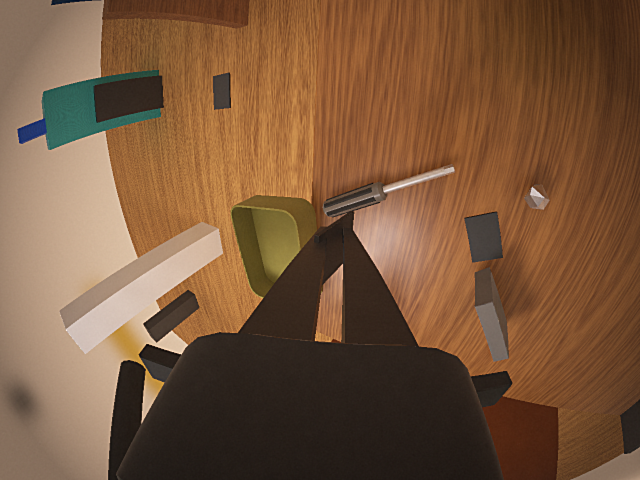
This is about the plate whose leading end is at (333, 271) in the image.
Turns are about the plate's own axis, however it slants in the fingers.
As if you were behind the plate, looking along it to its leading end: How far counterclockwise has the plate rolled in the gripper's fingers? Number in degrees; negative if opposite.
-24

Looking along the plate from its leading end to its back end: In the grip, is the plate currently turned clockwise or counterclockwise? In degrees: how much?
counterclockwise, 24°

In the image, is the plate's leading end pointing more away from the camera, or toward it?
away

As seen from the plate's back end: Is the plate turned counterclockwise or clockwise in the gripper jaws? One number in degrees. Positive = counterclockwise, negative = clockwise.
-24
